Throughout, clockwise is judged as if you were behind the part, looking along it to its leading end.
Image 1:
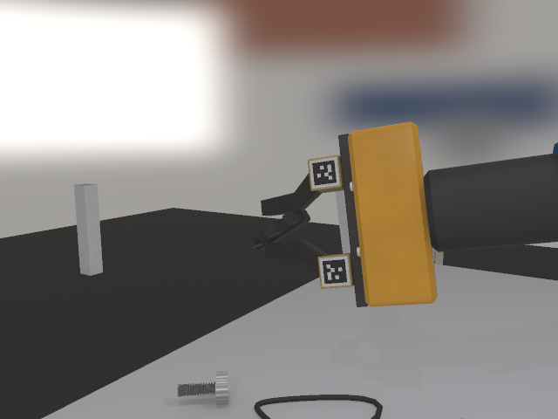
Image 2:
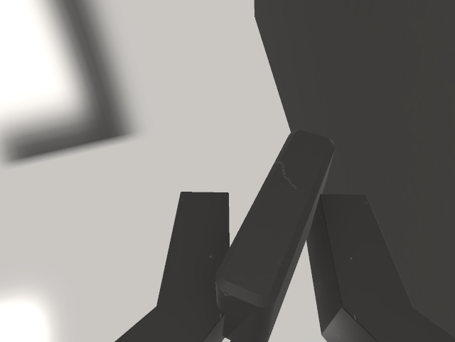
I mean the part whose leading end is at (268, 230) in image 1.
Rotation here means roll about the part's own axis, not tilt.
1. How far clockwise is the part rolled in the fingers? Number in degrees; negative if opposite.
25.5
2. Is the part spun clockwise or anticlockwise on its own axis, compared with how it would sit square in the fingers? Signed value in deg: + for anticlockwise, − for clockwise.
-25.5
